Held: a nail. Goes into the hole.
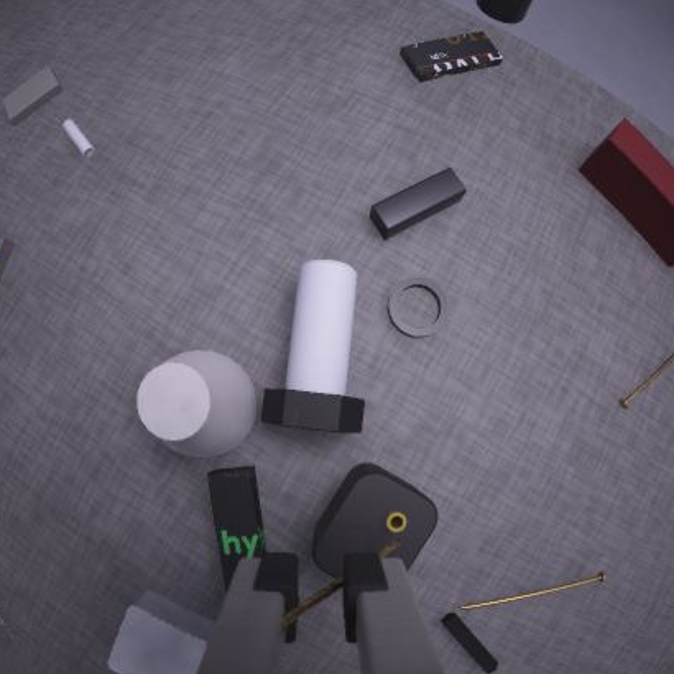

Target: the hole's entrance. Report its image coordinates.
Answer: (396, 522)
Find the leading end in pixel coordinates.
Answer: (400, 539)
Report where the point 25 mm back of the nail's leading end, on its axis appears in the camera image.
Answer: (372, 560)
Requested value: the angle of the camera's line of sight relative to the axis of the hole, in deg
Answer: 16°
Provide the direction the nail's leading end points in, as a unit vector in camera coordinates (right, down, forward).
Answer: [0.49, 0.11, 0.87]
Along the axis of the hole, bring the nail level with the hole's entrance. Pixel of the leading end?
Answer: (396, 534)
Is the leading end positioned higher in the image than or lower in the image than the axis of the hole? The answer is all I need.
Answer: lower
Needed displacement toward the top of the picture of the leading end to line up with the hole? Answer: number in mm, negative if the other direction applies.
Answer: 5
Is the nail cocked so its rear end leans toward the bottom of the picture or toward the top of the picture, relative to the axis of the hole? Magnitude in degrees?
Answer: 0°
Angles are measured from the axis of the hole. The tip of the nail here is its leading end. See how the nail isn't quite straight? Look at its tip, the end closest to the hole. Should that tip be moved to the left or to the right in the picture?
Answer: Left
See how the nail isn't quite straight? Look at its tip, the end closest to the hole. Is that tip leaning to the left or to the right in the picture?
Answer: Right
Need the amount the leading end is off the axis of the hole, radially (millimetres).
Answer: 5 mm
